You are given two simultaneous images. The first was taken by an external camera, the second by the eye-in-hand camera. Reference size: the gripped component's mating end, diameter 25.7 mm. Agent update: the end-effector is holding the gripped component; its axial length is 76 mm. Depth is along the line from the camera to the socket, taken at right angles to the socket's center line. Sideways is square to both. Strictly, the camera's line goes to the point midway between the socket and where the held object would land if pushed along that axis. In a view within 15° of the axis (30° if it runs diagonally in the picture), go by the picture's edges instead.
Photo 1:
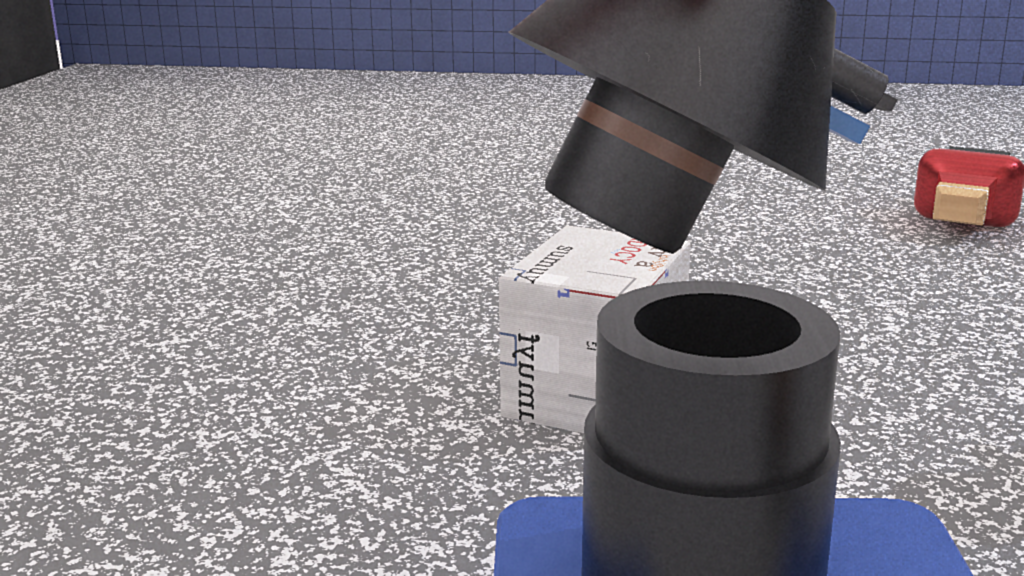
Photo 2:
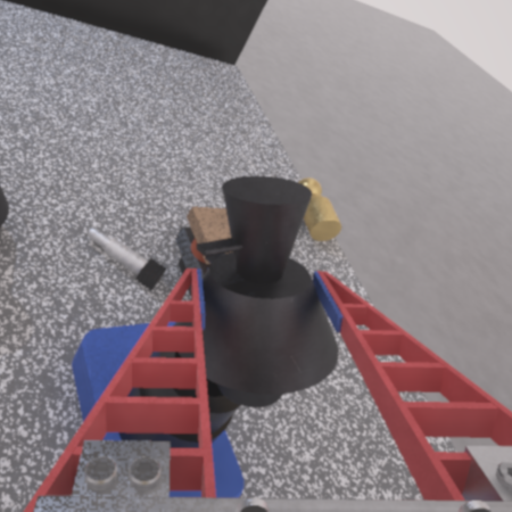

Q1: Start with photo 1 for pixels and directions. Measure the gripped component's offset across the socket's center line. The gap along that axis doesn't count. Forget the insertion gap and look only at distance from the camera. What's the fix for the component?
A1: Move it away from the camera.
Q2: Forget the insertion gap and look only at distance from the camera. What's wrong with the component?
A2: Too close to the camera.
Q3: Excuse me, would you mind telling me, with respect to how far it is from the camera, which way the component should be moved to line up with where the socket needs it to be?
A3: Farther from the camera
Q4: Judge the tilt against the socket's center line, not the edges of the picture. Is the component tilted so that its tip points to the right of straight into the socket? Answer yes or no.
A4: no
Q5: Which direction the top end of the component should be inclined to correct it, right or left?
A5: It should be inclined to the left.
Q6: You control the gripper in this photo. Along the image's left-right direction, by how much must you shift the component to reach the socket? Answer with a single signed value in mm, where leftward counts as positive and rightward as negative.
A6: -18.9 mm
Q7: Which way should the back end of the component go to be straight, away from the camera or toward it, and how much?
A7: Toward the camera, 14 degrees.
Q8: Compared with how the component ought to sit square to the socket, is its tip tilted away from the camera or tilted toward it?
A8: Toward it
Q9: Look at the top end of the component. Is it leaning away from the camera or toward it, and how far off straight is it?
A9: Away from the camera, 14 degrees
